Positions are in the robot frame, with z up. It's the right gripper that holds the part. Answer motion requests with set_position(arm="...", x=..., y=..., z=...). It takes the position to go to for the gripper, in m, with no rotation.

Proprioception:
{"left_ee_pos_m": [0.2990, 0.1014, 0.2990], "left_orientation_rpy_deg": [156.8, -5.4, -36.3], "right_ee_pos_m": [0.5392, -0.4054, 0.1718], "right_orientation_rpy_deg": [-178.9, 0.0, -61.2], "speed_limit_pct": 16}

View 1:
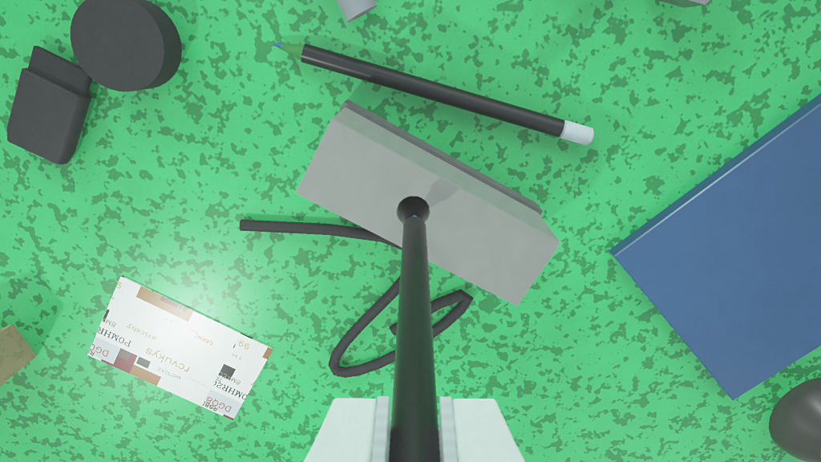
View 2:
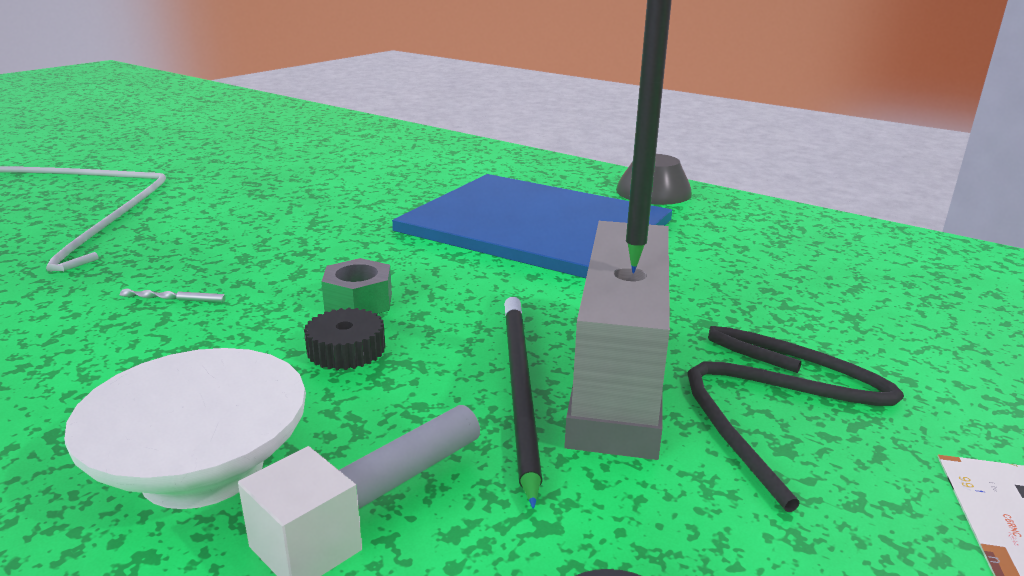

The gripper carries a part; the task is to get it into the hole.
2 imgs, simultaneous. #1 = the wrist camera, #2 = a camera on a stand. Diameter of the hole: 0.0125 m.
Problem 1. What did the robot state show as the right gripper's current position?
[0.5392, -0.4054, 0.1718]
